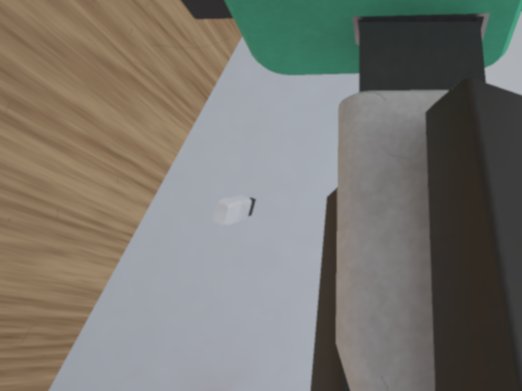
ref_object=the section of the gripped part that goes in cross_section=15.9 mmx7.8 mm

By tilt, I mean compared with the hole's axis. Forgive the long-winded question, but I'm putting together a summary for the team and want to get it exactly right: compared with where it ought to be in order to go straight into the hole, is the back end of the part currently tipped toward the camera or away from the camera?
Toward

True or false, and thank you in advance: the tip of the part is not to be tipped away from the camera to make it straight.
True
